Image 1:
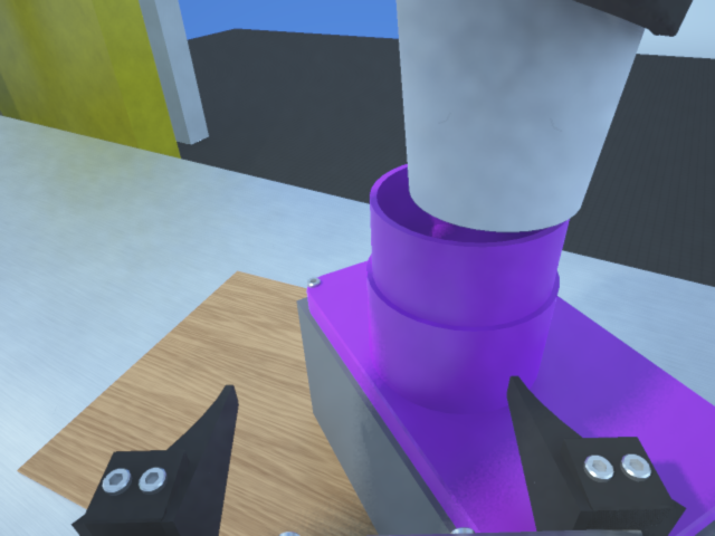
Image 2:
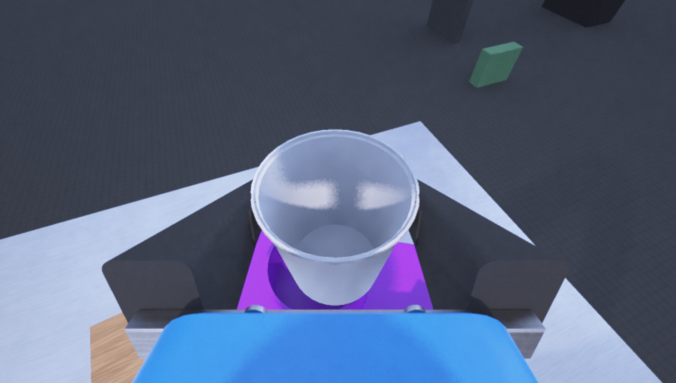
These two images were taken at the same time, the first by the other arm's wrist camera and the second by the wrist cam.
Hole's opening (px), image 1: (467, 194)
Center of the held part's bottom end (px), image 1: (492, 189)
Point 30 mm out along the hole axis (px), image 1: (476, 101)
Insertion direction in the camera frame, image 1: [0.04, 0.82, 0.57]
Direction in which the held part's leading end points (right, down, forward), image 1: [0.04, 0.82, 0.57]
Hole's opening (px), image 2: (317, 263)
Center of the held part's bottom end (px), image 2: (335, 260)
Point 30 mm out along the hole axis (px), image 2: (314, 239)
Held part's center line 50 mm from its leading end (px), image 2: (335, 212)
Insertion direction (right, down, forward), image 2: [0.00, 0.61, 0.79]
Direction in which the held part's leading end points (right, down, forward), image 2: [0.00, 0.61, 0.79]
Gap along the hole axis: 6 mm
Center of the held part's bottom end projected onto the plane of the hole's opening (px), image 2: (335, 265)
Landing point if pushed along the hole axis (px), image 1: (490, 207)

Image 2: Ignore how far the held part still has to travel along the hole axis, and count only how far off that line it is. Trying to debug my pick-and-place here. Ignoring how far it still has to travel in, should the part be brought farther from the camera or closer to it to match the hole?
Farther
